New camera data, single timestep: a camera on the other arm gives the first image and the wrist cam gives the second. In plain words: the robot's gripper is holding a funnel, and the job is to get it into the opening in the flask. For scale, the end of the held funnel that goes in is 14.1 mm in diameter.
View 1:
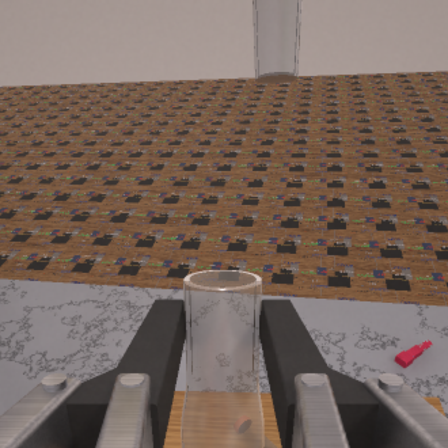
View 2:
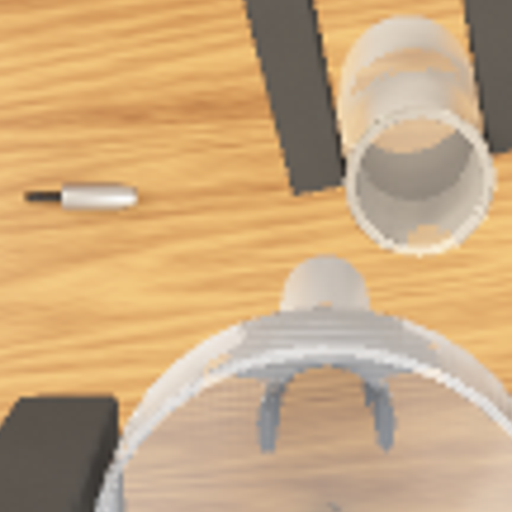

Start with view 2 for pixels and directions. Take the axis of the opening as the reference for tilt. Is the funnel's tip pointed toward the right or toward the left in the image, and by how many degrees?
Toward the left, 1.8°
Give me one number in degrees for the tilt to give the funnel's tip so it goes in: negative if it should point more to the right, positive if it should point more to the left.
-1.8°
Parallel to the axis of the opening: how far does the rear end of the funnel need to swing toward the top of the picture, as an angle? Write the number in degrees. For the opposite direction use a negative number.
-1.1
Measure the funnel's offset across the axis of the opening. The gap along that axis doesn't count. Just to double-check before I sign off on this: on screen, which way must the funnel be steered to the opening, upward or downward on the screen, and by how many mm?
Upward, 3 mm
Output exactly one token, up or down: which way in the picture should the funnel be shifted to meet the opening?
up
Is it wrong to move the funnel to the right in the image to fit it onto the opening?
No
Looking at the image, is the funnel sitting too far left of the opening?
Yes
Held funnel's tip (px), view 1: [276, 79]
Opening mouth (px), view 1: [222, 278]
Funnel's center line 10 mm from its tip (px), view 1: [276, 34]
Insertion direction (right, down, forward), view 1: [0.00, 0.93, 0.36]
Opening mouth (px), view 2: [419, 183]
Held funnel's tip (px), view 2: [325, 297]
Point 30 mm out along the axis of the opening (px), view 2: [425, 230]
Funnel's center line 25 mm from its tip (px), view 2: [325, 359]
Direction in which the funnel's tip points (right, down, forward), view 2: [0.03, -0.40, 0.92]
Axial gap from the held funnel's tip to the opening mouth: 54 mm
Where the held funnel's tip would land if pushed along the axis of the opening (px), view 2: [334, 199]
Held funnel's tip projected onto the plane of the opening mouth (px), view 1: [268, 278]
